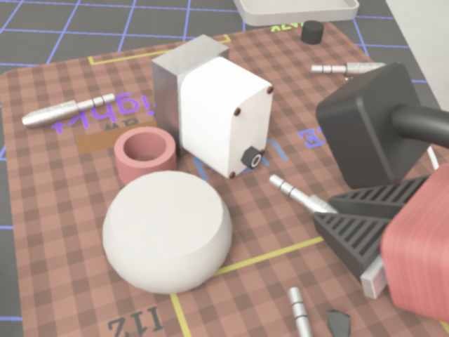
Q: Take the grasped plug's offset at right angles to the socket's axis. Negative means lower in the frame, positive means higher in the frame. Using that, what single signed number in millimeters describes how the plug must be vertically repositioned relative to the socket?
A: +4.2 mm

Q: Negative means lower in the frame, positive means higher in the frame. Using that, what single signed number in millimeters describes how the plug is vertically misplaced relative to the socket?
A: -4.2 mm
